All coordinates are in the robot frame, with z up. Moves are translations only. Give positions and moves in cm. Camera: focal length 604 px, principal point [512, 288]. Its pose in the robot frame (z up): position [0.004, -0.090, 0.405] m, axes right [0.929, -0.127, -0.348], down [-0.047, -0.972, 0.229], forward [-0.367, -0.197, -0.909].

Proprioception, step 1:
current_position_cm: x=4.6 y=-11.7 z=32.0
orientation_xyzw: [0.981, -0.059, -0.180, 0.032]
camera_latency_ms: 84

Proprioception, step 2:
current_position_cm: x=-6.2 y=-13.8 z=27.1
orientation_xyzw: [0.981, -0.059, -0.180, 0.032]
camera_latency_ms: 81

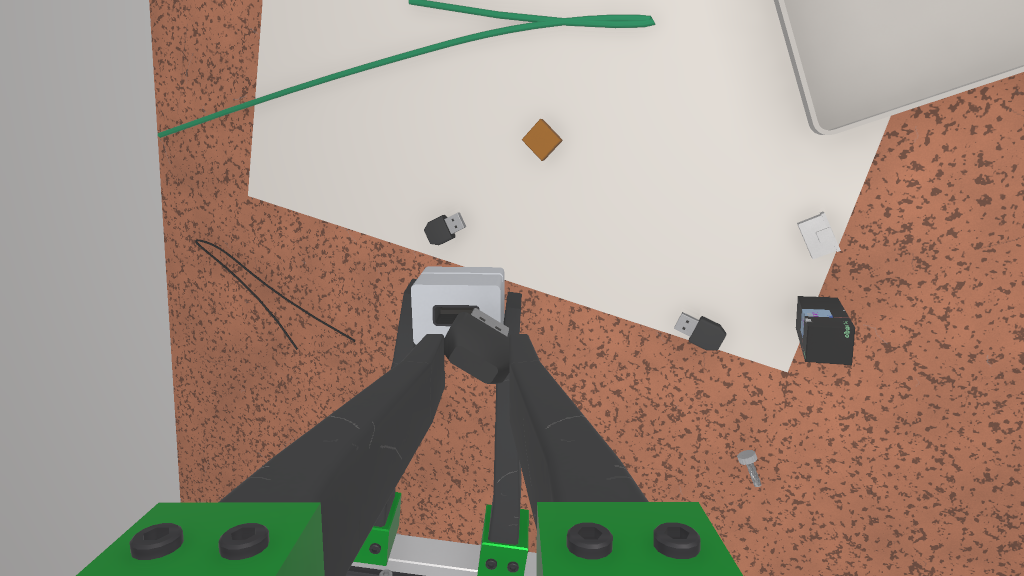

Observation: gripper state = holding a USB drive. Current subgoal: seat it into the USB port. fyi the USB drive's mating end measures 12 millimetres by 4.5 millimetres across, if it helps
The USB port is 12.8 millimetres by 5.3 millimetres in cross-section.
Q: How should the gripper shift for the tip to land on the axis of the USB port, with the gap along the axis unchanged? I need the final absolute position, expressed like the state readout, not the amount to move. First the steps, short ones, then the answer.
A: Now at x=-6.2 y=-13.8 z=27.1
Move by x=-0.9 y=0.3 z=0.3
x: -6.2 - 0.9 = -7.1
y: -13.8 + 0.3 = -13.5
z: 27.1 + 0.3 = 27.4
So: x=-7.1 y=-13.5 z=27.4
